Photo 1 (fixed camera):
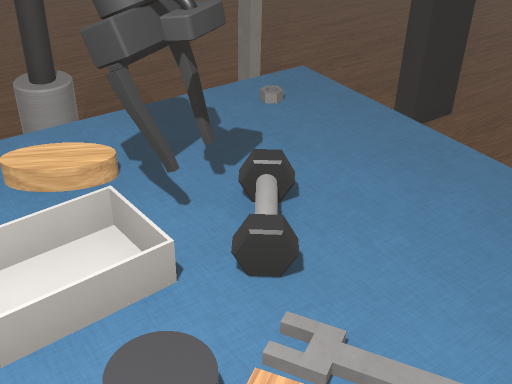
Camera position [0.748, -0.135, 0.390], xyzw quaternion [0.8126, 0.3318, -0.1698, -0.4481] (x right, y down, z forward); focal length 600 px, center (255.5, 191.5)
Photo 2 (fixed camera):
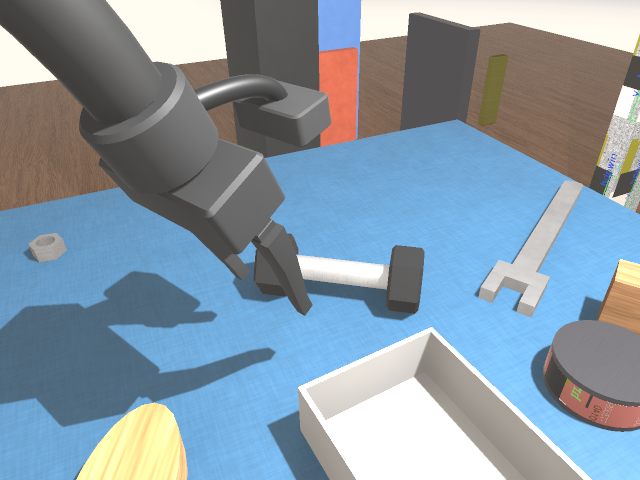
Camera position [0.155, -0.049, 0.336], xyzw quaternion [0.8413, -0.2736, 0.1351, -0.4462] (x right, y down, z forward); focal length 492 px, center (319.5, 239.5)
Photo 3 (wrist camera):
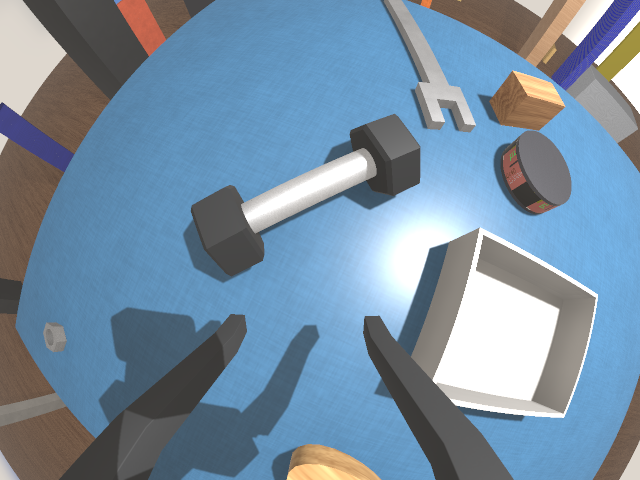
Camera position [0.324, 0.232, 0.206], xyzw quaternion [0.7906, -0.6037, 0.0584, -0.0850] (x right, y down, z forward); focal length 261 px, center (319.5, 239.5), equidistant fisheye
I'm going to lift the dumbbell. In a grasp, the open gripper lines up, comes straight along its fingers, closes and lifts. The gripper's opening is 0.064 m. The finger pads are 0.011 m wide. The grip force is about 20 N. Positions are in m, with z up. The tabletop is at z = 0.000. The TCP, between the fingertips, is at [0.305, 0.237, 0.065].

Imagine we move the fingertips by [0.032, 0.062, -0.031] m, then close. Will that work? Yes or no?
No
